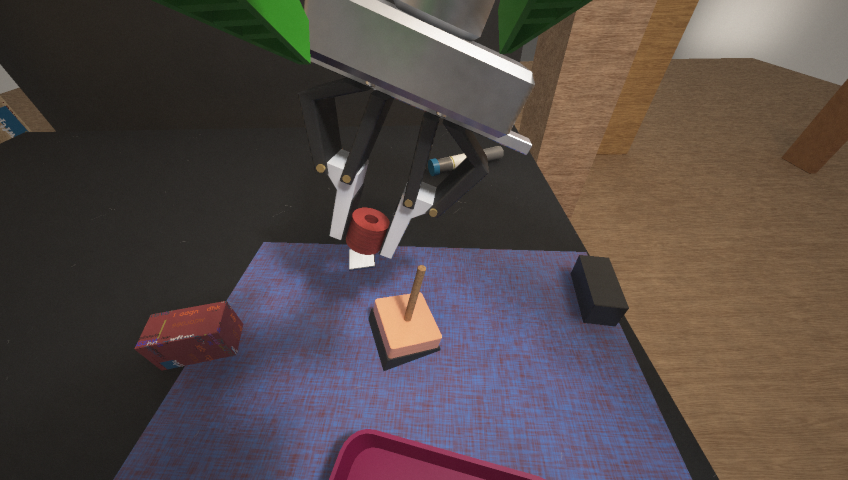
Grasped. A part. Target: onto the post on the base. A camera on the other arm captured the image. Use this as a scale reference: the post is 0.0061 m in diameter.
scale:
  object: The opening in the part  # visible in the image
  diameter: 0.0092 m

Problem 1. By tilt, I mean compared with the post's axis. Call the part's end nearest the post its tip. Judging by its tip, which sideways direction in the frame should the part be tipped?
Right

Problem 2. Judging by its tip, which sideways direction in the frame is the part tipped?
Left

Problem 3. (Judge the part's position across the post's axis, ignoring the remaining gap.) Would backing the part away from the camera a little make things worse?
Yes

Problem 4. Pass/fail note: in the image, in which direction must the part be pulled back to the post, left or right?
Right
